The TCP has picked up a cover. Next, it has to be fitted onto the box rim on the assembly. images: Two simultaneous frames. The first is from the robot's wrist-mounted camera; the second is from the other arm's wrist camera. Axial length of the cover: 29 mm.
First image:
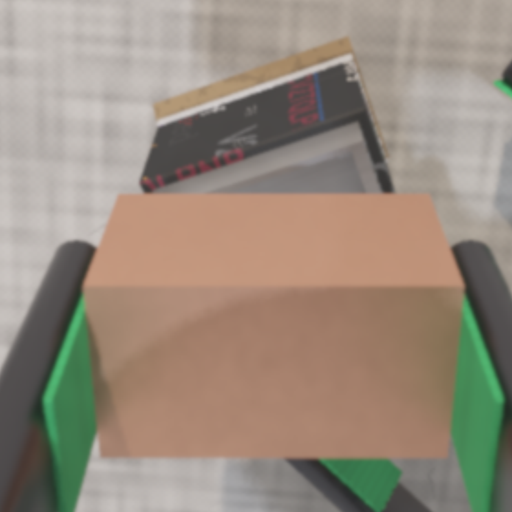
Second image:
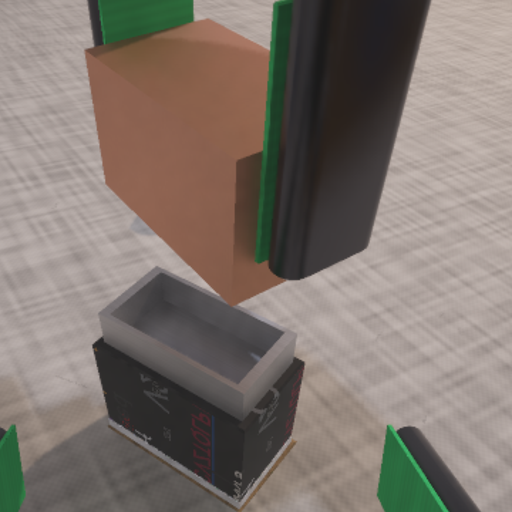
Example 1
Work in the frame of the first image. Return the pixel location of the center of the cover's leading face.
[273, 270]
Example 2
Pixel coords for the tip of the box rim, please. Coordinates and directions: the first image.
[273, 227]
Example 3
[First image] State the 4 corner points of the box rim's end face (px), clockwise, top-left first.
[146, 212], [362, 140], [397, 242], [191, 307]
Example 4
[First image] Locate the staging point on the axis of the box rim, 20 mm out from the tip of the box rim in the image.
[273, 279]
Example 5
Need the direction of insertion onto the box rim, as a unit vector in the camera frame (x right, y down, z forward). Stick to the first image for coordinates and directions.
[0.00, -0.40, 0.92]
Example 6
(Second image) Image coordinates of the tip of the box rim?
[195, 323]
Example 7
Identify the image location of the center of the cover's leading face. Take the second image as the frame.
[218, 217]
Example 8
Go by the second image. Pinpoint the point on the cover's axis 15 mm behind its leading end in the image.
[218, 150]
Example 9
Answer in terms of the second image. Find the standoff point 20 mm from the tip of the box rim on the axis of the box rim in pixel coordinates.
[193, 258]
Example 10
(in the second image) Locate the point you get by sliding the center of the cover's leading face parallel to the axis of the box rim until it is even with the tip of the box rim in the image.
[217, 313]
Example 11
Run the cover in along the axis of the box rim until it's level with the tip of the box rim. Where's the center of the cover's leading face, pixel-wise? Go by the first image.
[273, 198]
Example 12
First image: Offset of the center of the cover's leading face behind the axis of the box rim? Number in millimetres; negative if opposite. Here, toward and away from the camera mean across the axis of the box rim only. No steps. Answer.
-6
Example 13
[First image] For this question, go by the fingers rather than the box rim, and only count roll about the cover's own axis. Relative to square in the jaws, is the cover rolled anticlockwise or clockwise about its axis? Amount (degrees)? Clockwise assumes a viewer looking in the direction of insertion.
0°
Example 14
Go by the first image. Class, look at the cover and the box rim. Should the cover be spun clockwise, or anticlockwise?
anticlockwise
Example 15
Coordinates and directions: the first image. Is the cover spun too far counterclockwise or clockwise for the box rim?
Clockwise
